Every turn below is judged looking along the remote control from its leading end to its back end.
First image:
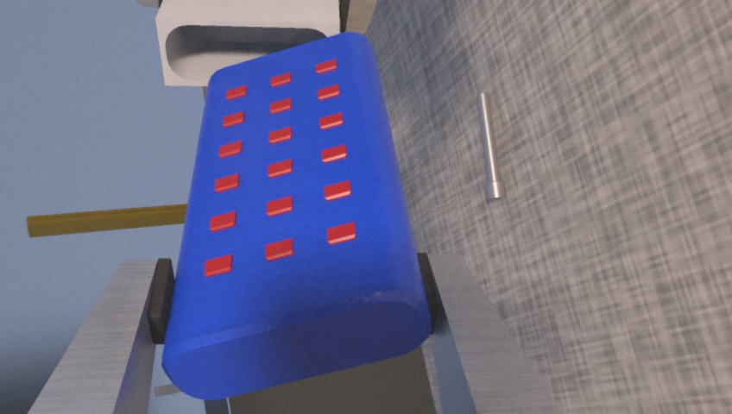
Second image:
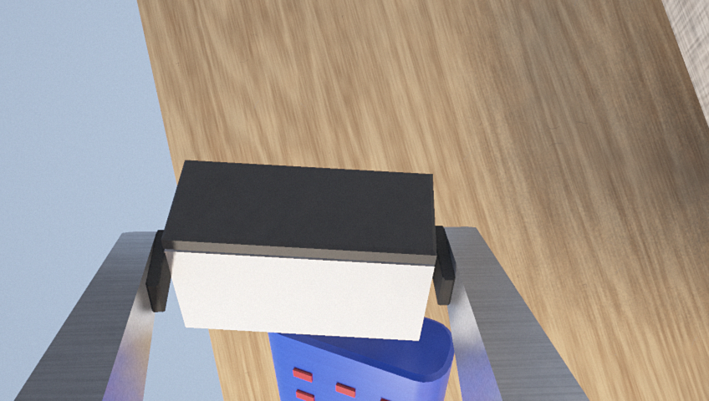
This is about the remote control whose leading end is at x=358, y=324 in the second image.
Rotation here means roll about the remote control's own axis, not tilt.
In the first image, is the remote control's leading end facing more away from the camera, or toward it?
Away
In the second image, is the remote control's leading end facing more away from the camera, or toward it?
Toward
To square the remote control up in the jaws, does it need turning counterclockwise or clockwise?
Counterclockwise
